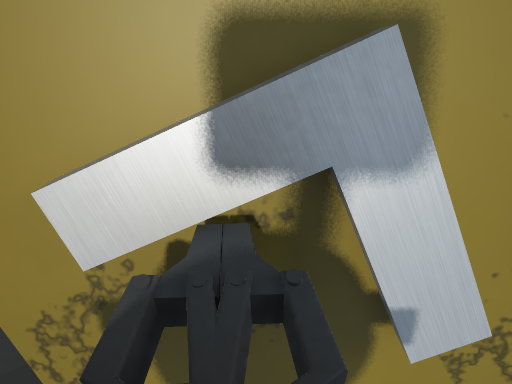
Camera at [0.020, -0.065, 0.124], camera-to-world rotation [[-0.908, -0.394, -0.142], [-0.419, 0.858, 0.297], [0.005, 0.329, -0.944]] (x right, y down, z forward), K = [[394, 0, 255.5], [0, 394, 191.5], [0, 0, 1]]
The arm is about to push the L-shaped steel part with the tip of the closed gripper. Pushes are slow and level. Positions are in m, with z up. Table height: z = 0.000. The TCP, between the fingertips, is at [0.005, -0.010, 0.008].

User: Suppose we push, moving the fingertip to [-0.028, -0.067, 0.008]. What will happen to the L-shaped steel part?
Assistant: It slides along with almost no turn.

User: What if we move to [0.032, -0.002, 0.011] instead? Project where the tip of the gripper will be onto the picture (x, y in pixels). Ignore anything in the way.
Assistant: [137, 232]

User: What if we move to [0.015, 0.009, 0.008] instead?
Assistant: [177, 274]
